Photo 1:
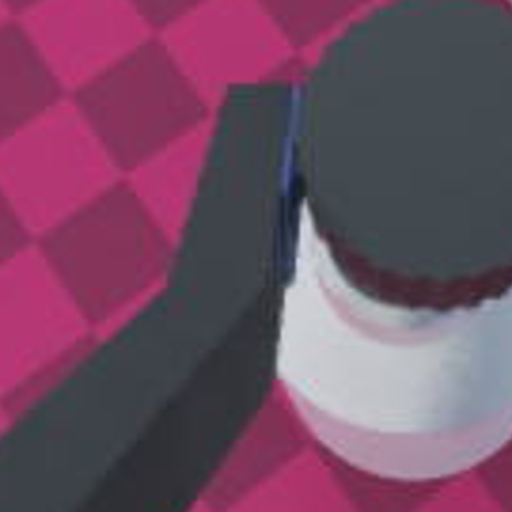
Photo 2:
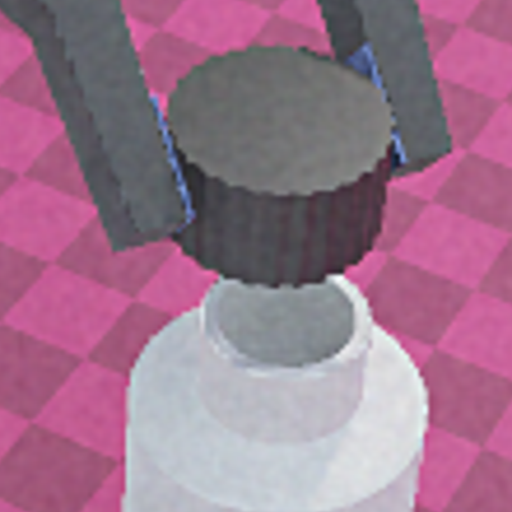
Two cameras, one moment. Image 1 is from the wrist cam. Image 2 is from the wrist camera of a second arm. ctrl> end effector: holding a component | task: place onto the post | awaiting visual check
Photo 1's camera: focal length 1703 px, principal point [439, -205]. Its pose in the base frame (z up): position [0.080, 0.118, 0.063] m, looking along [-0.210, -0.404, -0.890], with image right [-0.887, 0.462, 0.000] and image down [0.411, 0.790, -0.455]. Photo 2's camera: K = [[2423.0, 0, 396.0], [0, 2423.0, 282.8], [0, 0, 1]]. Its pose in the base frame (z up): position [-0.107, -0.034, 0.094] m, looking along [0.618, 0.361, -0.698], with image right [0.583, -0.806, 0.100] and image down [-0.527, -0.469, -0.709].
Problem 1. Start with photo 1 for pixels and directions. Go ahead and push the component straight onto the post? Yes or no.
No. Move the component 3 mm left. Then push it straight on.
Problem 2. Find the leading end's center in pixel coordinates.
[439, 173]
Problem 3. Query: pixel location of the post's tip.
[406, 224]
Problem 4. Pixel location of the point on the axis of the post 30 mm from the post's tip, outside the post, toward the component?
[401, 145]
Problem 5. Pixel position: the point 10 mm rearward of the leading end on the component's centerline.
[439, 144]
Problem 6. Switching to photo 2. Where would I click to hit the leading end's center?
[272, 210]
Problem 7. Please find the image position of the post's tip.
[286, 315]
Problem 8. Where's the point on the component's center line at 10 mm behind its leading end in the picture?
[278, 144]
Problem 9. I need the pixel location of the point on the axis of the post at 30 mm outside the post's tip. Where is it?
[305, 128]
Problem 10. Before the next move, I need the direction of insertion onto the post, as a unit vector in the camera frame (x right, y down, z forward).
[-0.10, 0.71, 0.70]
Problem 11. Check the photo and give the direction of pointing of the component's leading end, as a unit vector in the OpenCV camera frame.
[-0.10, 0.71, 0.70]
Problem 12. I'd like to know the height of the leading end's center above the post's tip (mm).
19 mm
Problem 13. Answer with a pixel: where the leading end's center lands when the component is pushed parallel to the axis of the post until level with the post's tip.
[262, 325]
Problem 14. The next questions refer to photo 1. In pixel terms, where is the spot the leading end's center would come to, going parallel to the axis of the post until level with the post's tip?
[439, 220]
